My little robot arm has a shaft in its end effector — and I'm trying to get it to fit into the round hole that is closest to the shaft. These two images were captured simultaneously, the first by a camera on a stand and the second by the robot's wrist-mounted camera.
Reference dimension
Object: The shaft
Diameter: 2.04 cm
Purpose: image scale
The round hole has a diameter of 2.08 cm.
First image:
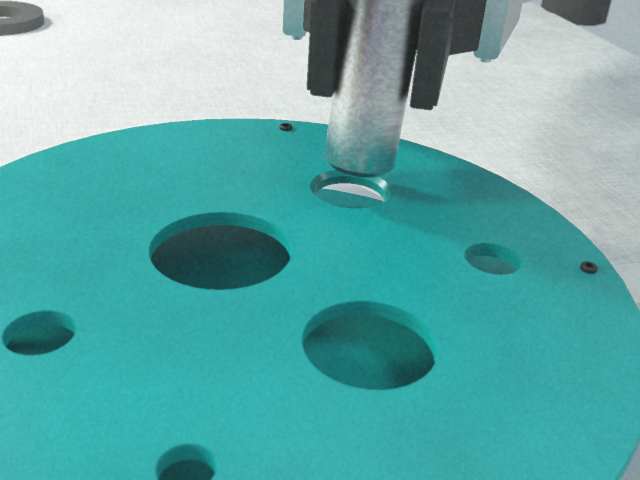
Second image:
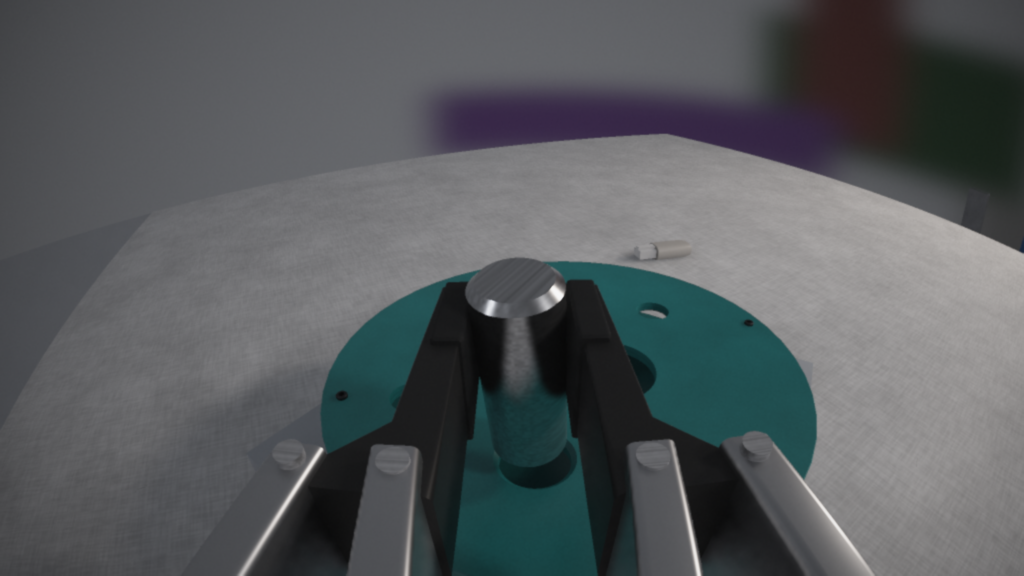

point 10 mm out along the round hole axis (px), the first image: (353, 157)
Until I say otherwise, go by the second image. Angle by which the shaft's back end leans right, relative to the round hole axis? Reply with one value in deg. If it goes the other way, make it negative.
-3
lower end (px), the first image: (358, 166)
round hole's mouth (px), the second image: (535, 457)
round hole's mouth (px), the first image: (350, 188)
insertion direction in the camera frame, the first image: [-0.07, 0.85, 0.53]
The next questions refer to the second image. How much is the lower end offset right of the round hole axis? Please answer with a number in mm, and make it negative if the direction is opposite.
-1.6
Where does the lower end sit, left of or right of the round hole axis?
left
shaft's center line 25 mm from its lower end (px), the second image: (523, 377)
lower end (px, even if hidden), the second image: (529, 440)
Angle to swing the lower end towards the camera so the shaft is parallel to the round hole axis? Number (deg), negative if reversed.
8
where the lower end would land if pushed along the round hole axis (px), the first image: (355, 188)
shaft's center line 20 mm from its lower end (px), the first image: (369, 98)
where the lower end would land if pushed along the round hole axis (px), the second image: (529, 457)
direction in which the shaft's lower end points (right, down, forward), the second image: [0.08, 0.83, 0.55]
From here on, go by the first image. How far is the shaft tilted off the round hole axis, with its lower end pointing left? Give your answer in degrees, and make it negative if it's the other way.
4
